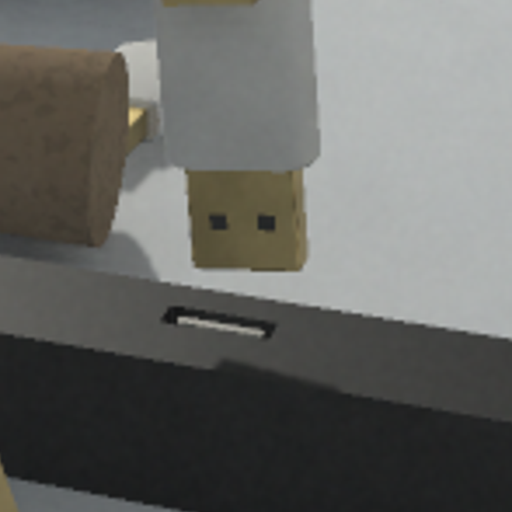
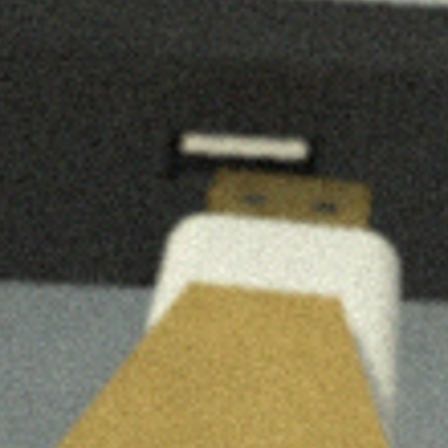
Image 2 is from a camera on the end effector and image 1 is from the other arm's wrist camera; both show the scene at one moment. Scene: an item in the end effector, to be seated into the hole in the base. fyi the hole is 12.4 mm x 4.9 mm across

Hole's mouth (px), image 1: [218, 322]
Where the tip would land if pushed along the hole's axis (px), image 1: [246, 327]
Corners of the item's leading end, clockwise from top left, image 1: [202, 254], [309, 258], [300, 273], [192, 269]
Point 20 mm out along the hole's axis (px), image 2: [261, 266]
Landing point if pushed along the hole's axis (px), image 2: [284, 164]
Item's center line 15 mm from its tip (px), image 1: [241, 133]
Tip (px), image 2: [291, 202]
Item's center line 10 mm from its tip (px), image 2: [284, 255]
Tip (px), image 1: [250, 263]

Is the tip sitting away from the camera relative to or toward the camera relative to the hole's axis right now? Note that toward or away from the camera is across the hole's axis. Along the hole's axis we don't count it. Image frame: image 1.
Toward

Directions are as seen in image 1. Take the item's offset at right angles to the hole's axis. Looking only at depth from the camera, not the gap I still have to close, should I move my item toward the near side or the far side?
Toward the far side.

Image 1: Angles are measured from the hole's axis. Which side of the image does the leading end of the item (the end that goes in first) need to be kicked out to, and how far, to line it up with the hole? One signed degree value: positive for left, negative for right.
7°

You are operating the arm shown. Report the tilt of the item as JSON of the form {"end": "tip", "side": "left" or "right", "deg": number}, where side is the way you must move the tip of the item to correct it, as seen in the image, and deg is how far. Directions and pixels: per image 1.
{"end": "tip", "side": "left", "deg": 7}
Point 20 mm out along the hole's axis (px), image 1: [229, 154]
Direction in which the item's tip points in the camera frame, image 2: [-0.01, -0.42, 0.91]
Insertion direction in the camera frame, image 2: [-0.14, -0.43, 0.89]
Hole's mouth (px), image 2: [244, 160]
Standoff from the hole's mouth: 7.7 mm
